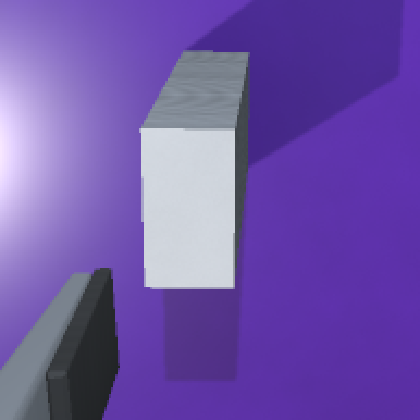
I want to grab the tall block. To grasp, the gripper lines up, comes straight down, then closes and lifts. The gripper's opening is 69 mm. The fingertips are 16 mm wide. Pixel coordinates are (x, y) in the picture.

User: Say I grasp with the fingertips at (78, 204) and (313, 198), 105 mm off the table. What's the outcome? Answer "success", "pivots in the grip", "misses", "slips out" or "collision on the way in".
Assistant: success
